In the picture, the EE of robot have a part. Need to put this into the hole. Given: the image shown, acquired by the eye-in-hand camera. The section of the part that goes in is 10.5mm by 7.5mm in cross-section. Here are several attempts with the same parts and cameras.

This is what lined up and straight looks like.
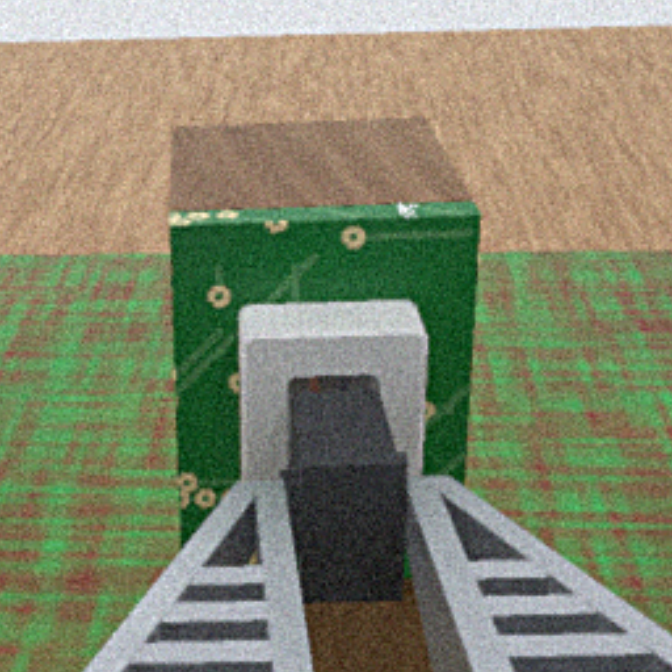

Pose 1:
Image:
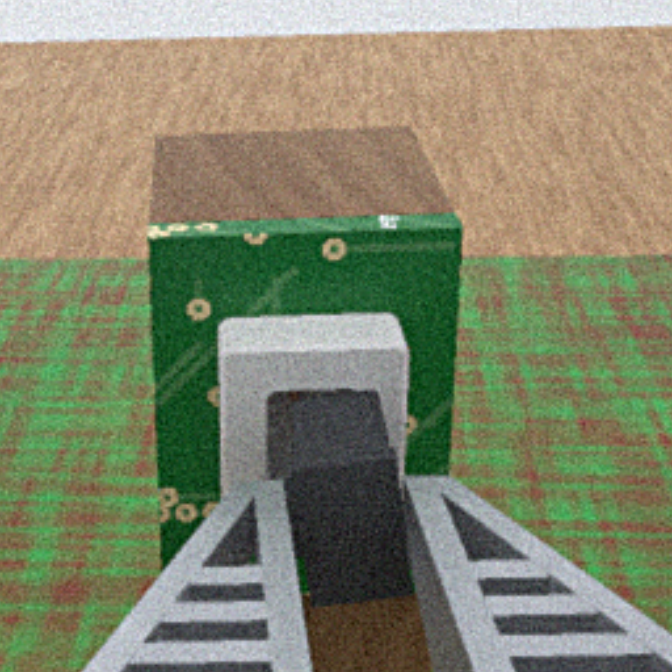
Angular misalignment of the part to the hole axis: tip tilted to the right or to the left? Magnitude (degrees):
2° right
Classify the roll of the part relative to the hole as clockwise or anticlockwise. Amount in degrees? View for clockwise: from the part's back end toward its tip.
8° anticlockwise
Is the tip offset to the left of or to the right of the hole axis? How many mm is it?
2.4 mm right
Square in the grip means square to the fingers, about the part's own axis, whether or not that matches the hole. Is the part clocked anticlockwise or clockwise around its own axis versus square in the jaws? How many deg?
8° anticlockwise
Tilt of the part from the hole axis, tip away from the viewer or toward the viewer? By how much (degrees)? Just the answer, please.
1° away
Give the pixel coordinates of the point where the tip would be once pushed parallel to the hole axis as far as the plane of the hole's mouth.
(340, 446)
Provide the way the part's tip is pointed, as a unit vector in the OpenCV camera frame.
[0.07, -0.44, 0.89]

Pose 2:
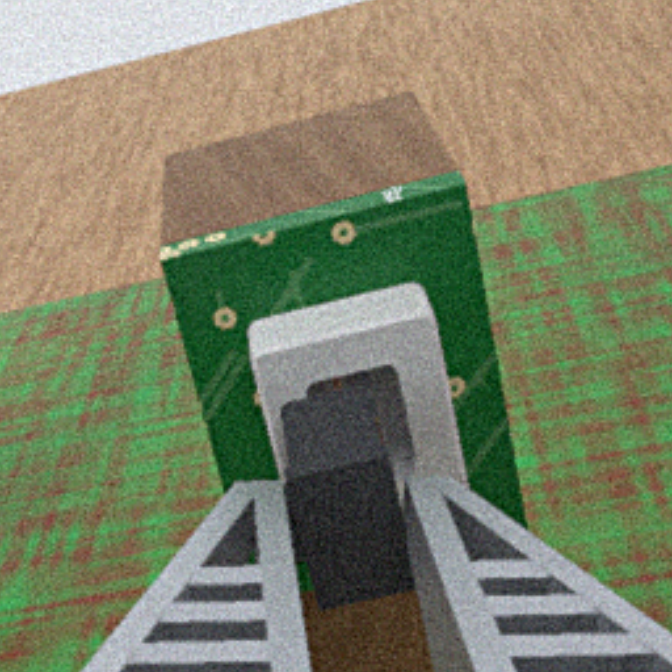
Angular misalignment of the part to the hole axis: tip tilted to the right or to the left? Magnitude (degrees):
0°
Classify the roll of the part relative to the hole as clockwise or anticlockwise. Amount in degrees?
0°
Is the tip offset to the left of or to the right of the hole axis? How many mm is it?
2.6 mm left
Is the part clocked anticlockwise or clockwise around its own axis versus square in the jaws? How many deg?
13° anticlockwise
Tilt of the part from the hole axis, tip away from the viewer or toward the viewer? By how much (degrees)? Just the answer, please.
0°
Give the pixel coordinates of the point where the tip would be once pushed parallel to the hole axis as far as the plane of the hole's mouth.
(333, 436)
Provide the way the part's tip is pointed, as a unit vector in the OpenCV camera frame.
[0.04, -0.46, 0.89]

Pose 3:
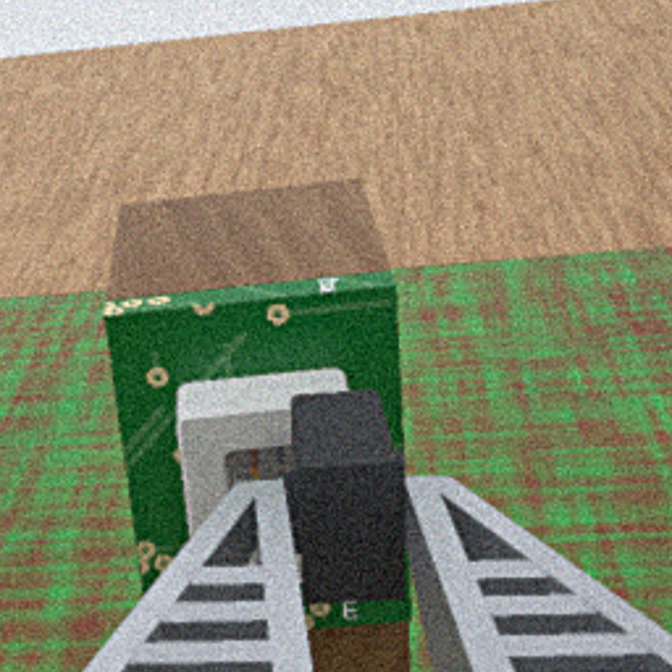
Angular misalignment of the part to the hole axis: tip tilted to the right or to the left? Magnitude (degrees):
0°
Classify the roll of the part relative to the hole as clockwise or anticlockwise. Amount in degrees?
2° clockwise
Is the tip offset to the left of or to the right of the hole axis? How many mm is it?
6.3 mm right
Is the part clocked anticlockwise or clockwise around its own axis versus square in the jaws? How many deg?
2° anticlockwise
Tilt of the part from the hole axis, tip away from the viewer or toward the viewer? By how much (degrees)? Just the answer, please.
0°
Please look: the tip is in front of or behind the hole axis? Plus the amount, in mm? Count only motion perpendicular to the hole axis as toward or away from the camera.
7.8 mm in front
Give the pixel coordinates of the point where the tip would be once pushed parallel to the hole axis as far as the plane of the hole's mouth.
(329, 414)
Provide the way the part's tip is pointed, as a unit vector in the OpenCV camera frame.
[0.04, -0.46, 0.89]

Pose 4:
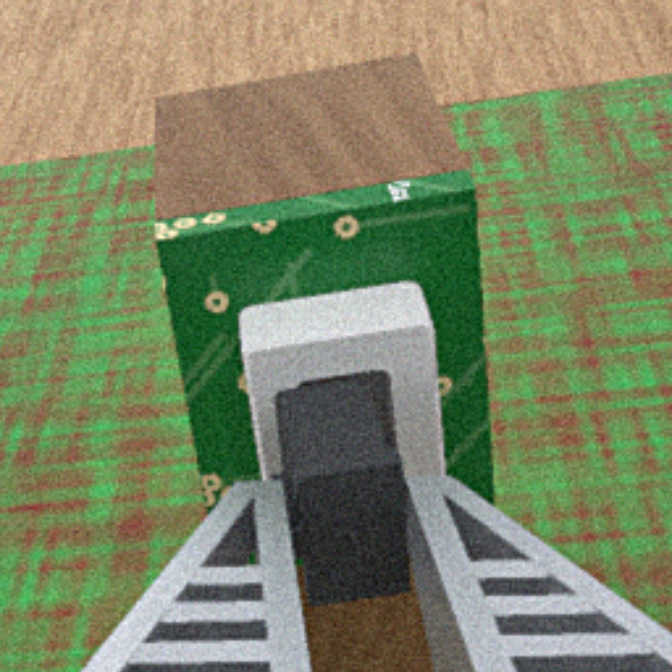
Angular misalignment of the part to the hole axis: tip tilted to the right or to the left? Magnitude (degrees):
4° left
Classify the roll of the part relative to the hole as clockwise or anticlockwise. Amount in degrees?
2° clockwise
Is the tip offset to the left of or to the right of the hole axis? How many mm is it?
2.3 mm left
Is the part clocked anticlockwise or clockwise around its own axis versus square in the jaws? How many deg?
5° anticlockwise
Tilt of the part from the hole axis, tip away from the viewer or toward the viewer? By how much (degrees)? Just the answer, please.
2° away
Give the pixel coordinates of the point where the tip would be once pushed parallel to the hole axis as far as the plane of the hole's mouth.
(321, 433)
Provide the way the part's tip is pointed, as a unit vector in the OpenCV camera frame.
[-0.05, -0.52, 0.85]

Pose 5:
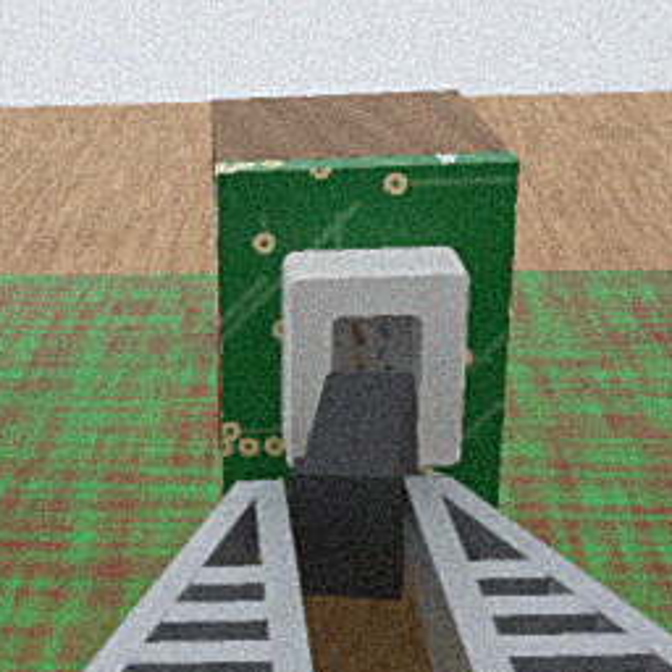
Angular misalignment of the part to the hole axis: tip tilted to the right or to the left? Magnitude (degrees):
16° right
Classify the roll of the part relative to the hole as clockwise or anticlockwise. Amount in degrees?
4° anticlockwise
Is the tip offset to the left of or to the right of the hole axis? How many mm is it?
1.4 mm left
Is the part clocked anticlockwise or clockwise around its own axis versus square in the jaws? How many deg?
5° anticlockwise
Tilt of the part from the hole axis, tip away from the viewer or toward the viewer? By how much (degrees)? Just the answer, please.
8° toward
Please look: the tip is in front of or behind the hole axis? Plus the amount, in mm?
0.8 mm behind
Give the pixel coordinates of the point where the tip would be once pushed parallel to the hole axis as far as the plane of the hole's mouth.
(363, 387)
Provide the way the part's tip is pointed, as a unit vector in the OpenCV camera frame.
[0.25, -0.60, 0.76]

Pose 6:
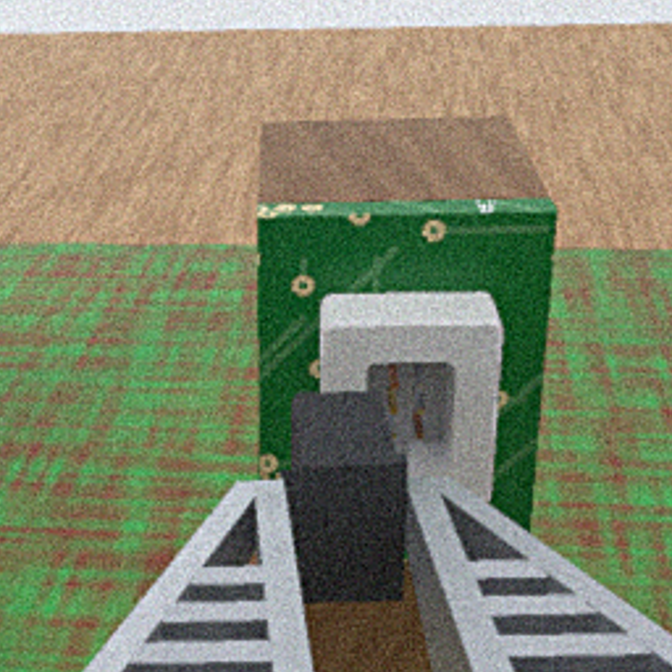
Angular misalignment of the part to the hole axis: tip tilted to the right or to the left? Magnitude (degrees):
3° left
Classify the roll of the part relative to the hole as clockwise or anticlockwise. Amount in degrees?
0°
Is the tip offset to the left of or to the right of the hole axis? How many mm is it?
6.7 mm left
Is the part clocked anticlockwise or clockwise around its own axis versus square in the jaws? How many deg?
0°
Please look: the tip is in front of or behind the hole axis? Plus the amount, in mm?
2.7 mm in front
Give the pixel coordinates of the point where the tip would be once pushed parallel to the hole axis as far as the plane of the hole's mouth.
(332, 401)
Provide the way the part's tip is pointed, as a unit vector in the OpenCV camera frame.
[0.04, -0.46, 0.89]

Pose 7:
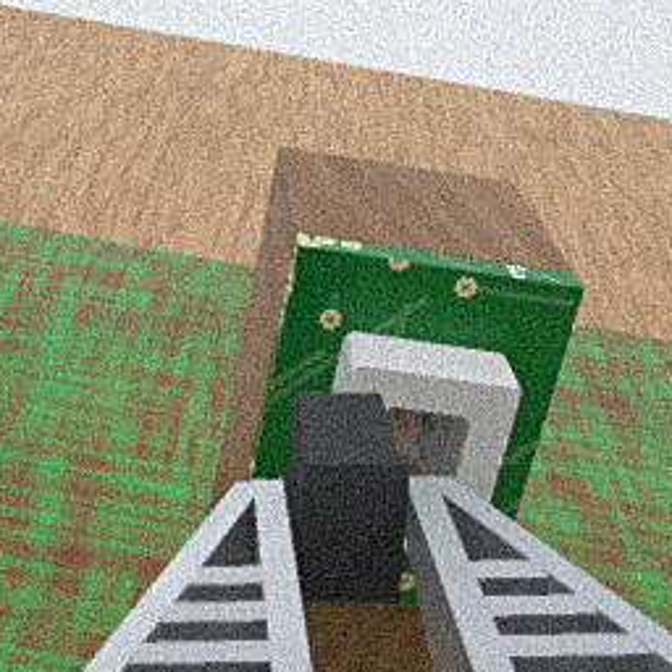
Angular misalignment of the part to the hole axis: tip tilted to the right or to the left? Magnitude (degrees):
0°
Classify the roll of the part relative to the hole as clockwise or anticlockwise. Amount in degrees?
9° anticlockwise
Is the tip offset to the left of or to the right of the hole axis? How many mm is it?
6.5 mm left
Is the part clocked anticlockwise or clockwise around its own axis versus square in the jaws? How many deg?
2° clockwise
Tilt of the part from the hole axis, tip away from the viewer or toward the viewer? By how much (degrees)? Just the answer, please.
0°
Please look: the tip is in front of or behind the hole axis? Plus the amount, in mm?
8.8 mm in front
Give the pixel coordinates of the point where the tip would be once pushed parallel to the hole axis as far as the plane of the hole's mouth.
(325, 399)
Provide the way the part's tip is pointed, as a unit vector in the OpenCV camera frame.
[0.04, -0.46, 0.89]
